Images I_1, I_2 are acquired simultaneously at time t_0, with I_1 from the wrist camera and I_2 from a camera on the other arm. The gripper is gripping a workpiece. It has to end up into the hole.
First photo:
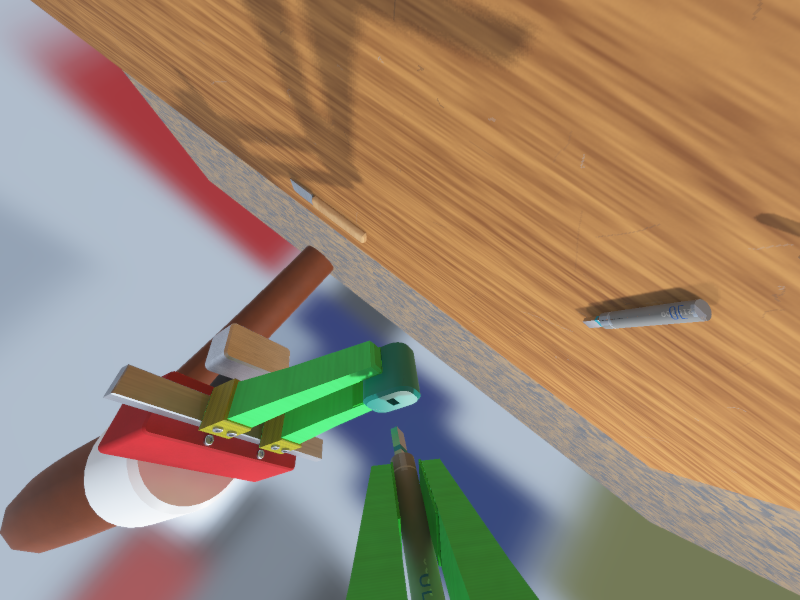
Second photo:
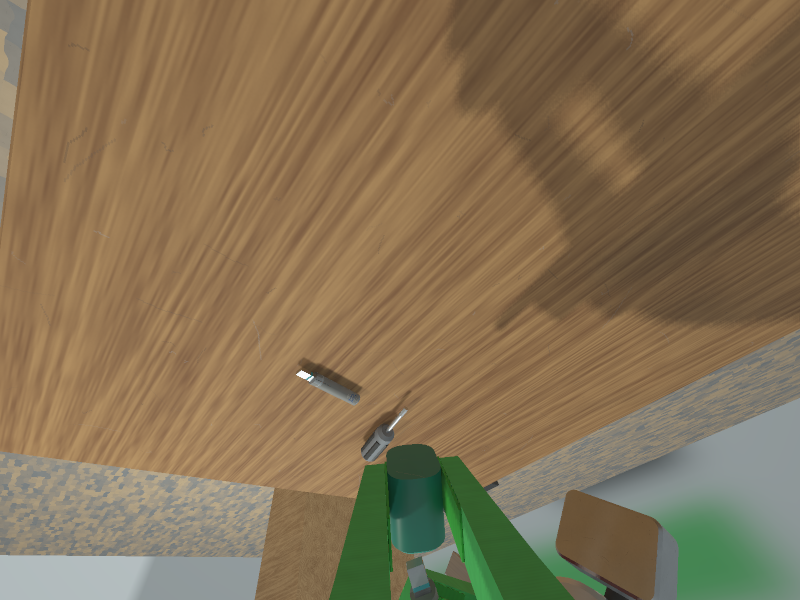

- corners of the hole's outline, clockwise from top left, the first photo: (386, 400), (393, 398), (400, 403), (393, 405)

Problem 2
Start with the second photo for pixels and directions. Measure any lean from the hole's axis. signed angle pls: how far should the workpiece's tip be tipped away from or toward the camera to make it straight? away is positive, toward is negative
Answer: +12°
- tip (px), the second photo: (414, 562)
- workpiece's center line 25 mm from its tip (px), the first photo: (408, 493)
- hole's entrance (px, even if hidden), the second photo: (416, 527)
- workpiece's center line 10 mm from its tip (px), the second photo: (420, 584)
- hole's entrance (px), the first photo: (393, 402)

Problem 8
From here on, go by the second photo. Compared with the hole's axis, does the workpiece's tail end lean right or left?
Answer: right

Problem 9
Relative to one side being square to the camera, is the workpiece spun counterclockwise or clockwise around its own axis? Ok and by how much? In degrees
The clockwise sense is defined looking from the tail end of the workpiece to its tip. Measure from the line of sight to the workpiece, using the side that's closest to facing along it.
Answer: counterclockwise, 6°
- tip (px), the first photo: (397, 431)
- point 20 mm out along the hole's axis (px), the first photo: (397, 449)
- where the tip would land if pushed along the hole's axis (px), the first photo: (394, 403)
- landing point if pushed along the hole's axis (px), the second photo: (412, 527)

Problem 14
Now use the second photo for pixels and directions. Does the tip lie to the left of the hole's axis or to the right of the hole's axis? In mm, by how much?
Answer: left, 1.5 mm

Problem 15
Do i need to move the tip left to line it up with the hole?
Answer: no
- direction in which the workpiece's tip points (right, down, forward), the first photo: [-0.17, -0.49, 0.85]

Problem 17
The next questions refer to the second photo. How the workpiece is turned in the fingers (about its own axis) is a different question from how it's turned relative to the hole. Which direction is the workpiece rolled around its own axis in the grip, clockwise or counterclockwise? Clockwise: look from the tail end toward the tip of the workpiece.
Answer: counterclockwise
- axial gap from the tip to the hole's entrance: 12.4 mm
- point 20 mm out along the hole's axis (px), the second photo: (419, 583)
